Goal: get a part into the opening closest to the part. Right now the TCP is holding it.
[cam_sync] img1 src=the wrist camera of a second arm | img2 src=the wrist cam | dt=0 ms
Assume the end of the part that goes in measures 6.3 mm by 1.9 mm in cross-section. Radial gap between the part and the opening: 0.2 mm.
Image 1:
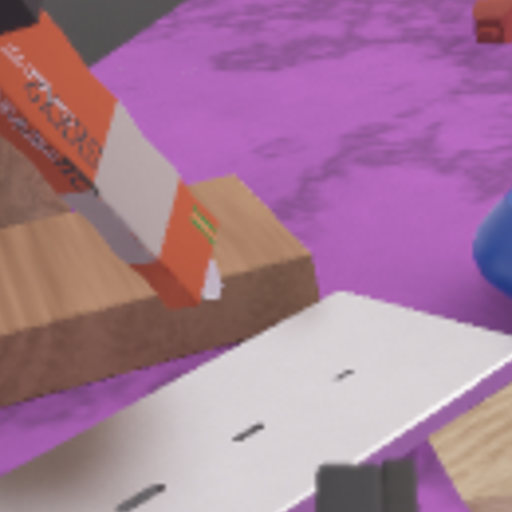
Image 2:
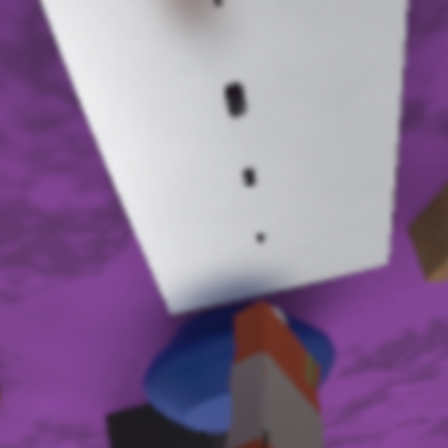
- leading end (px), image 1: (217, 291)
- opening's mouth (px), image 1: (248, 432)
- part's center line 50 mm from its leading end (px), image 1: (35, 87)
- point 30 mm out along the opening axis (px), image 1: (212, 270)
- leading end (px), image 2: (277, 313)
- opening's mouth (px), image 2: (249, 177)
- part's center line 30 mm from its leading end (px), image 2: (277, 439)
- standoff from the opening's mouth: 26.9 mm
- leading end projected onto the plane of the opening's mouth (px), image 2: (243, 177)
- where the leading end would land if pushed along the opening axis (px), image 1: (249, 435)

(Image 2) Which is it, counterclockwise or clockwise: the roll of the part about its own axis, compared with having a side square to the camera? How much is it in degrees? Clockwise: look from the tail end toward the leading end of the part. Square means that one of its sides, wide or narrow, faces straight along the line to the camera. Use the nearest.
Can't tell exactly from this view: probably between 0° and 42° counterclockwise. I'd look again from closer, or from another side.

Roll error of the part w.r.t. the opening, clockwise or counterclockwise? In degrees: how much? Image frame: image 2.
Unclear from this view: probably between 0° and 29° counterclockwise. I'd look again from closer, or from another side.

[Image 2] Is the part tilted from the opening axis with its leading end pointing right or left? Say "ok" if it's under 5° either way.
right

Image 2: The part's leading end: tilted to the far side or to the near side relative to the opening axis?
far side

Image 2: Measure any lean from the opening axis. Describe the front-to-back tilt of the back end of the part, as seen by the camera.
Leaning toward the camera

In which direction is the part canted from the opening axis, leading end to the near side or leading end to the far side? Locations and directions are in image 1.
far side

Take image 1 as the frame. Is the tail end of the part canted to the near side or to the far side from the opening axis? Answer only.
near side

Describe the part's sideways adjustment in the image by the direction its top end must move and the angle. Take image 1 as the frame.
Right, 20°
